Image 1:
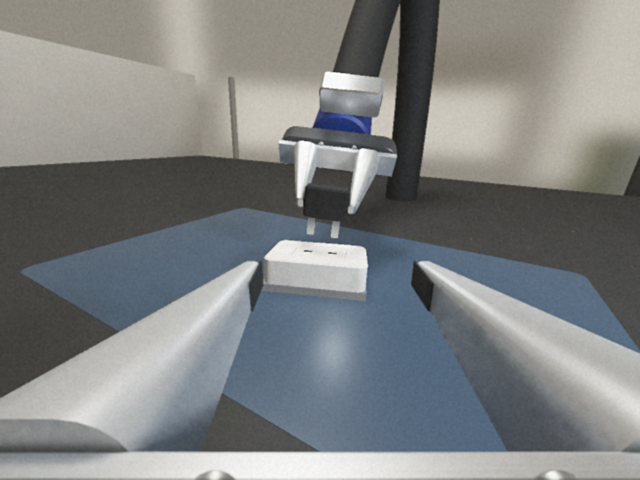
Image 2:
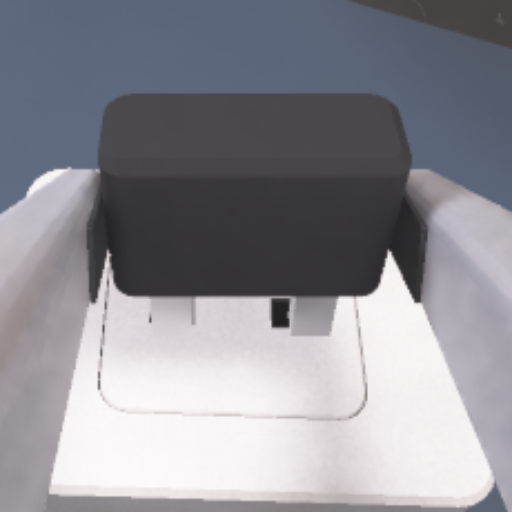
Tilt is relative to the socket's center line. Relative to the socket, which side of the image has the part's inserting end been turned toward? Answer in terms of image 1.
Left
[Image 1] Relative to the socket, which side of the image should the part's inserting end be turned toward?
Right
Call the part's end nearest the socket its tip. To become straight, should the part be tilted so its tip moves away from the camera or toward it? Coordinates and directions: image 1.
It should be tilted so its tip moves toward the camera.
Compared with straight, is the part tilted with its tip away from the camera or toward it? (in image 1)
It's tilted with its tip away from the camera.
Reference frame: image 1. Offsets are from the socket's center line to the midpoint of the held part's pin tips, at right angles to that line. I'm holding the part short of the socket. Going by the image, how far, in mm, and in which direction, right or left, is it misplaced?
1 mm, right
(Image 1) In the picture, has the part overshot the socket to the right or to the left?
It has overshot to the right.
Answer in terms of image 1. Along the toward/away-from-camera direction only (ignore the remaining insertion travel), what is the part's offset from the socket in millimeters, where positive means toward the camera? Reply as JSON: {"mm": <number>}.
{"mm": -9}
